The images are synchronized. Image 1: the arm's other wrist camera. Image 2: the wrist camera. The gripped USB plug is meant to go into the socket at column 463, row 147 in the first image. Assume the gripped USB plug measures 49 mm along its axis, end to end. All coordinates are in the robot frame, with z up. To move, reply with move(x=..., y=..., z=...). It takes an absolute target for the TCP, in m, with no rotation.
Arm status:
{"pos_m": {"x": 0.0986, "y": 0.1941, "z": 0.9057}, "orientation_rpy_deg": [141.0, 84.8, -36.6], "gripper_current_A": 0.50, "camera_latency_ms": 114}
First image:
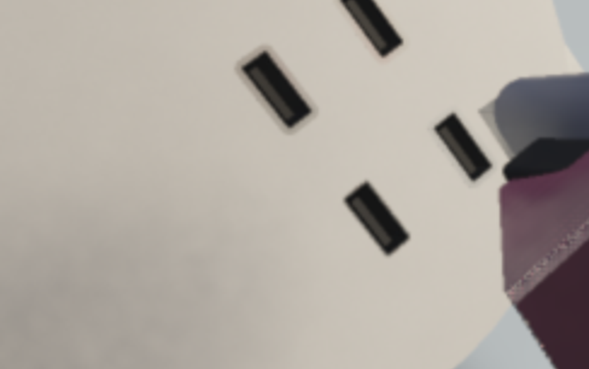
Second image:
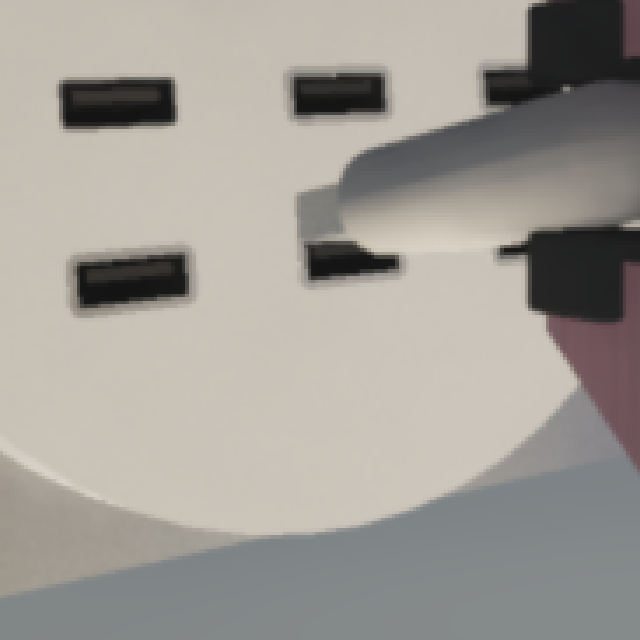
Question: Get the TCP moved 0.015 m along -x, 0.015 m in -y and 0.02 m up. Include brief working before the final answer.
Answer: Now at {"x": 0.0986, "y": 0.1941, "z": 0.9057}
Move by {"x": -0.0150, "y": -0.0150, "z": 0.0200}
x: 0.0986 - 0.0150 = 0.0836
y: 0.1941 - 0.0150 = 0.1791
z: 0.9057 + 0.0200 = 0.9257
Final answer: move(x=0.0836, y=0.1791, z=0.9257)
